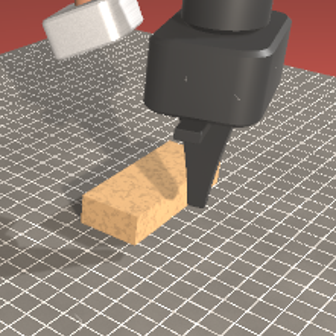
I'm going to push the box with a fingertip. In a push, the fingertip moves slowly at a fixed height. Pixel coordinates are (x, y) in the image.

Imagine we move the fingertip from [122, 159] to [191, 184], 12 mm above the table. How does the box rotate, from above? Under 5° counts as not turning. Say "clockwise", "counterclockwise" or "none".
clockwise

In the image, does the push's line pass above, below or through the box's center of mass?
Above it

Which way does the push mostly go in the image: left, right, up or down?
right
